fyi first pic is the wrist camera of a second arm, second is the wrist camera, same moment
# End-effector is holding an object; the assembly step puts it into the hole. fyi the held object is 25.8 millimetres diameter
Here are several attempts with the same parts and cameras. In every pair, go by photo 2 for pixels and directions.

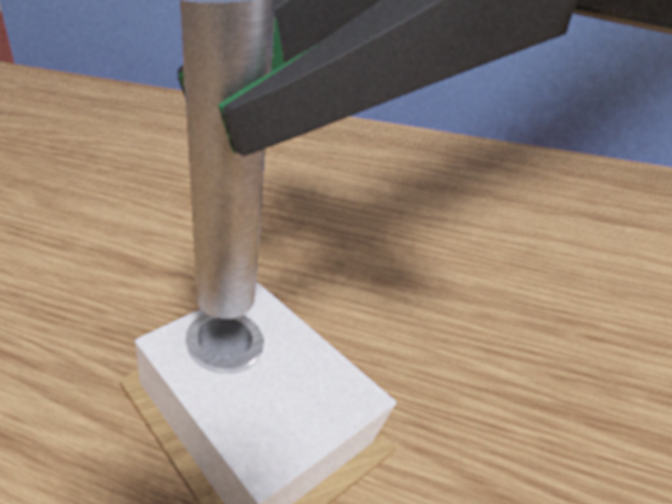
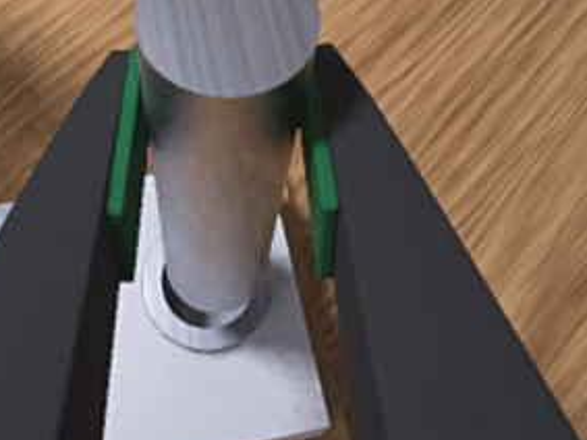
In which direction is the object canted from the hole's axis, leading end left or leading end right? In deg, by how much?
3 deg left

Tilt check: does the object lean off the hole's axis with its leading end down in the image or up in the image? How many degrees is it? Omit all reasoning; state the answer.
3 deg down

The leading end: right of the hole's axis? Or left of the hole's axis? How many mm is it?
3.5 mm right

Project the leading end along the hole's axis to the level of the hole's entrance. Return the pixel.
(219, 280)

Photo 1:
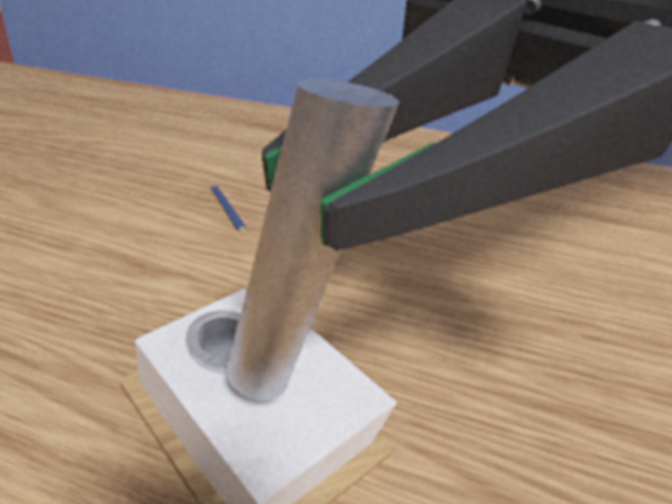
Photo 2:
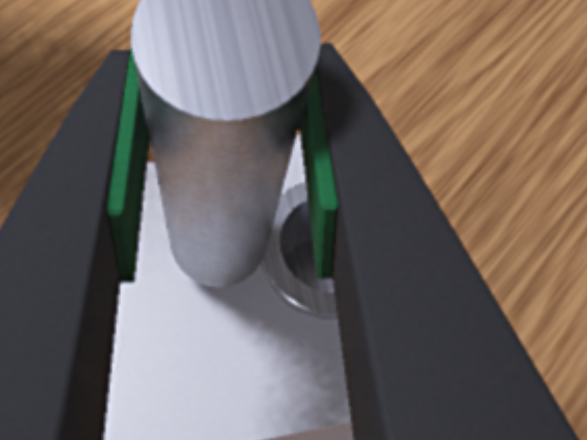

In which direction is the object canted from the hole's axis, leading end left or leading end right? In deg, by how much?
3 deg left

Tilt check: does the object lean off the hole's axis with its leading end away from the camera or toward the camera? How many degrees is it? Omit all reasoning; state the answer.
7 deg away

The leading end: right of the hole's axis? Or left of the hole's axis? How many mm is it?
28.8 mm left

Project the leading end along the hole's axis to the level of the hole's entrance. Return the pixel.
(219, 244)

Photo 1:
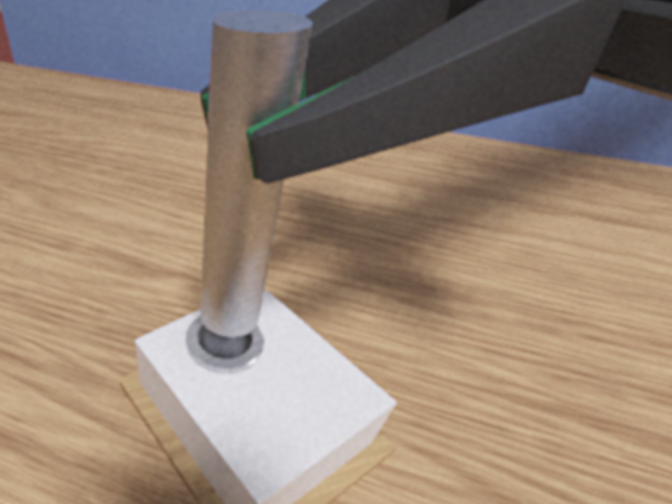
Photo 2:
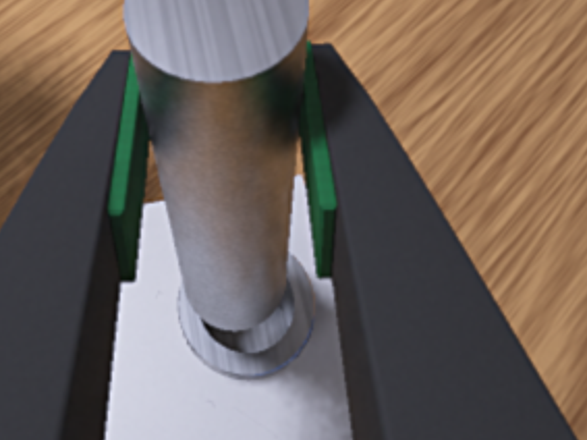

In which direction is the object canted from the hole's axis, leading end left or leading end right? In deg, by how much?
0 deg

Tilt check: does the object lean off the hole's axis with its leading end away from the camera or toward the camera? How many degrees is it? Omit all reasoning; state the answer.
0 deg

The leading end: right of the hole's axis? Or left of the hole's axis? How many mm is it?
2.7 mm left

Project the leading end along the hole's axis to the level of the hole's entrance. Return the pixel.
(235, 300)
